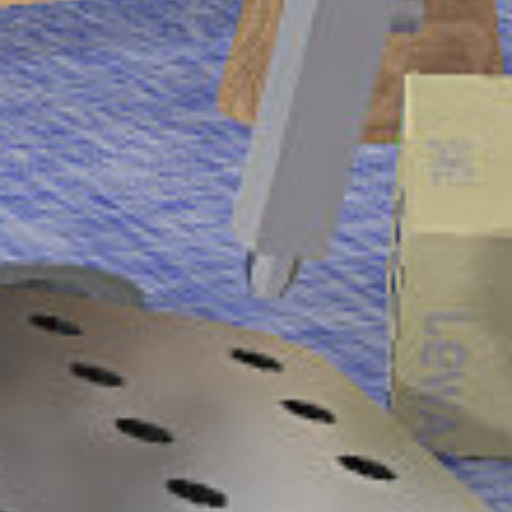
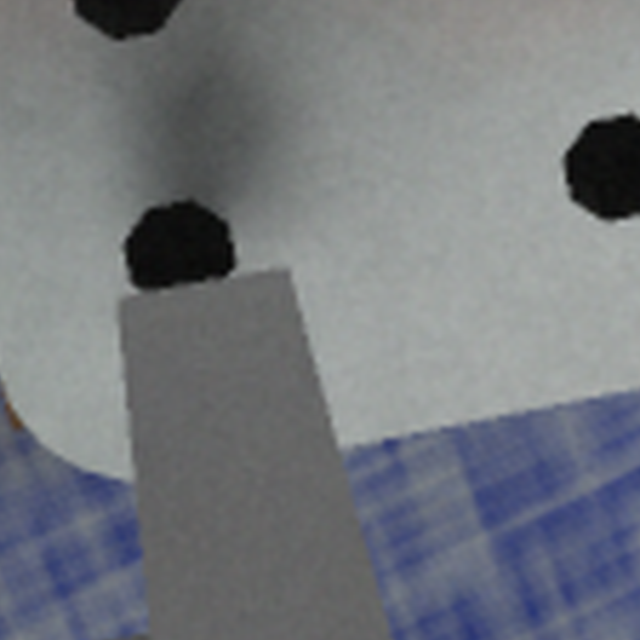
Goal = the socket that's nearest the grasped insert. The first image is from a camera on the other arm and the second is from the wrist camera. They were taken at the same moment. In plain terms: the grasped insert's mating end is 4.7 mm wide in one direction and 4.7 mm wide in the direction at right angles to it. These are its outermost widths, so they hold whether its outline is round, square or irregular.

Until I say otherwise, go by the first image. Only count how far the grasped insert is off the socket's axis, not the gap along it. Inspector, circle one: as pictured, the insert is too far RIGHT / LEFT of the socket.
Left

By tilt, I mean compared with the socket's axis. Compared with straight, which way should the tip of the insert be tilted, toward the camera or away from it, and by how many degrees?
Toward the camera, 2°

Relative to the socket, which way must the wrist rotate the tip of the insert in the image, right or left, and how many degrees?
Left, 4 degrees

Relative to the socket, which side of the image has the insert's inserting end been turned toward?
Right

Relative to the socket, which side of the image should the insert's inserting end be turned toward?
Left
